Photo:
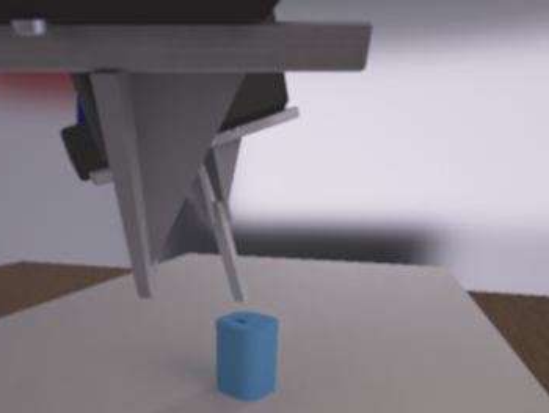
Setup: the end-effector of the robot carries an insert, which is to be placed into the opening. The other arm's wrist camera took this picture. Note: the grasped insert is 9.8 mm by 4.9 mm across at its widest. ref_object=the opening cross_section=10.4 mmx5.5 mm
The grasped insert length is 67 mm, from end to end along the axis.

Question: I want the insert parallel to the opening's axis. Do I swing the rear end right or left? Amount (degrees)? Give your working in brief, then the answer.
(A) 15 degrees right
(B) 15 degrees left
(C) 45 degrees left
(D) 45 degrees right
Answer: Tip at (241, 300)
50 mm back along its center line: (221, 229)
If it were straight, that would be at (242, 224)
The difference has a component of 20.1 px left
At about 1.55 px/mm, that's 20.1 / 1.55 = 13.0 mm
Its rear end leans asin(13.0 / 50) = 15° that way, so its tip points right
Answer: A

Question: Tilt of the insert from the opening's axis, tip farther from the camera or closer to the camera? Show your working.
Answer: If it were straight, the insert would be seen about 76° from end-on
It's seen about 67° from end-on
Its rear end leans 76 - 67 = 9° closer to the camera, so its tip points farther from the camera
Answer: Farther

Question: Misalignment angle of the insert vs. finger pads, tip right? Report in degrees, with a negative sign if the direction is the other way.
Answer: 0
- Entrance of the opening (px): (240, 320)
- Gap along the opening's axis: 12.6 mm
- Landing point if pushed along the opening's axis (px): (241, 317)
